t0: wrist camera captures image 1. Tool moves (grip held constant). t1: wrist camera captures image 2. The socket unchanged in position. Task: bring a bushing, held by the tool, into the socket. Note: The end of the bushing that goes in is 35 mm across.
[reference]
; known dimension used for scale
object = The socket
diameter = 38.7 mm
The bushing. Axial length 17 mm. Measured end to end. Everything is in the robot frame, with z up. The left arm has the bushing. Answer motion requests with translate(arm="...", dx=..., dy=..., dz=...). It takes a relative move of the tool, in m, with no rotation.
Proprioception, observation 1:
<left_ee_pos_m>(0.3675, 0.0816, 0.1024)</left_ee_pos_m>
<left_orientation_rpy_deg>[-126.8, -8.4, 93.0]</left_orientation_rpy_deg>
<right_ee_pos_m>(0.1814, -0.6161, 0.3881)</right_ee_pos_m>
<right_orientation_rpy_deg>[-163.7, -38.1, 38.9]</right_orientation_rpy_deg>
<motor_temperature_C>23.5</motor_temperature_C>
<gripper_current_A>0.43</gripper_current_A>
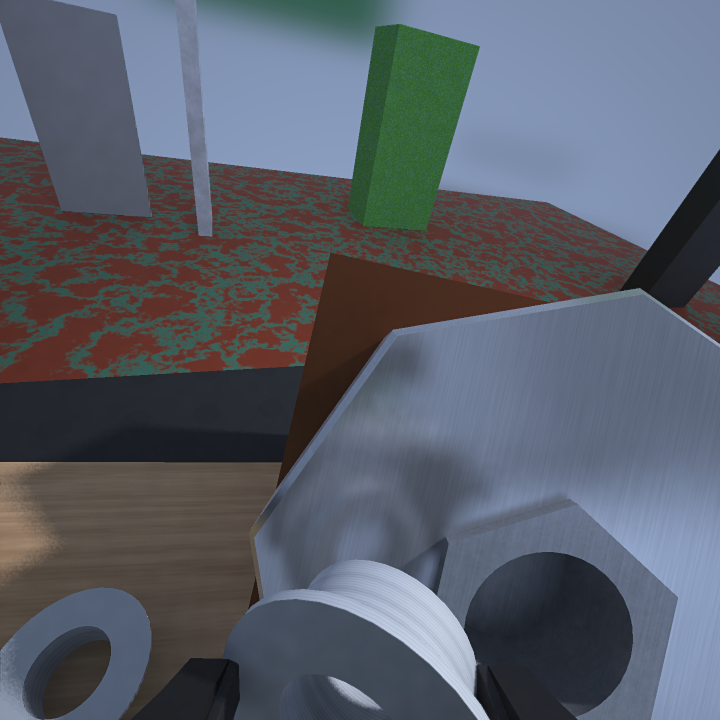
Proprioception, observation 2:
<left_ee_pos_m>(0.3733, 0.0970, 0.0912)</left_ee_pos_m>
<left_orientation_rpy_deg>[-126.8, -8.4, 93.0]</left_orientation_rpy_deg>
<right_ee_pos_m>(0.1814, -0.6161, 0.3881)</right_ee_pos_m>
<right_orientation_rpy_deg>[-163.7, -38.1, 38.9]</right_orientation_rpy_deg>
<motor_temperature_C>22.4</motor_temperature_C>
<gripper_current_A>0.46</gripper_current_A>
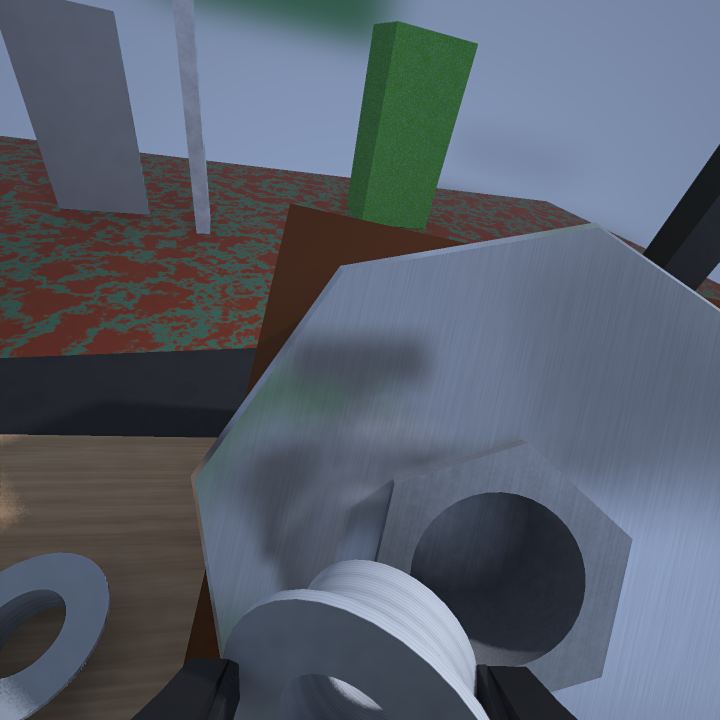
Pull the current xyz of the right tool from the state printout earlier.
(0.1814, -0.6161, 0.3881)

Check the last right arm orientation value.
[-163.7, -38.1, 38.9]

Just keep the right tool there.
translate(arm="right", dx=0.0000, dy=0.0000, dz=0.0000)
